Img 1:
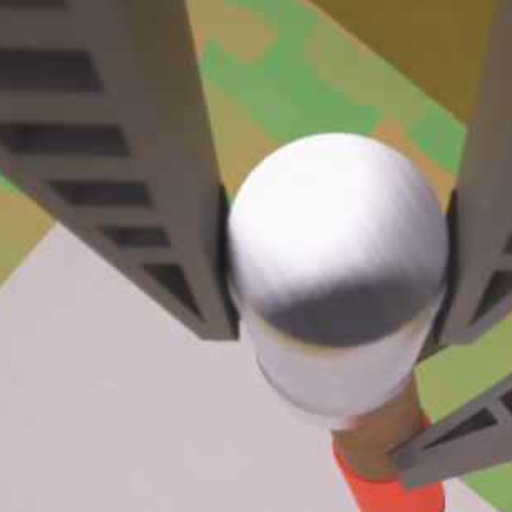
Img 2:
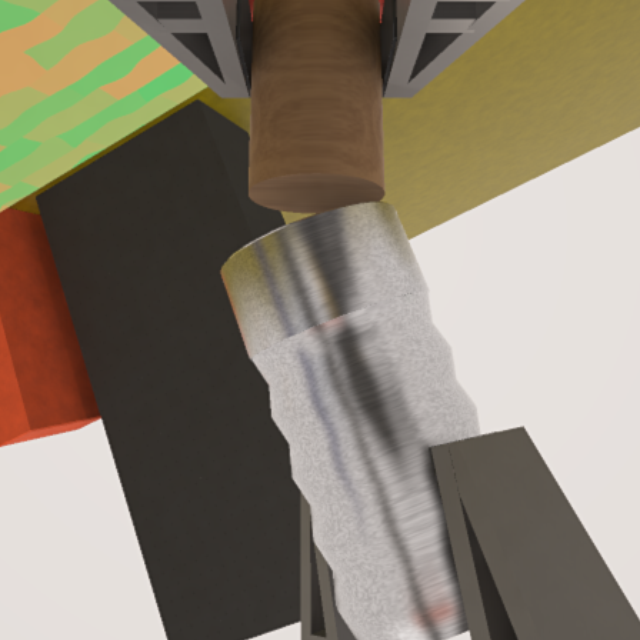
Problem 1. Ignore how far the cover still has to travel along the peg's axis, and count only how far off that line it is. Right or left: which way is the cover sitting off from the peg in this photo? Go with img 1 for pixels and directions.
left

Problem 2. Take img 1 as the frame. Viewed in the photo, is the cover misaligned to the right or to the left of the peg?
Left

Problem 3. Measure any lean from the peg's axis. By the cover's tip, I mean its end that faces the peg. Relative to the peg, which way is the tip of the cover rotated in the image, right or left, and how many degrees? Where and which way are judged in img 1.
Left, 5.6 degrees

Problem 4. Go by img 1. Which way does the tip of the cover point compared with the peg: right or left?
Left

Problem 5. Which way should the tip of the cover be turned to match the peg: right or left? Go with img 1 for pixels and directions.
Right

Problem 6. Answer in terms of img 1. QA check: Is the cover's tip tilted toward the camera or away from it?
The tip is tilted 19.8° away from the camera.

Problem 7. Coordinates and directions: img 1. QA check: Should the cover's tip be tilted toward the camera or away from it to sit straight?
The tip should be tilted 19.8° toward the camera.

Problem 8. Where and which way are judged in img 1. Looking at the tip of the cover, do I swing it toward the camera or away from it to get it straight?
Toward
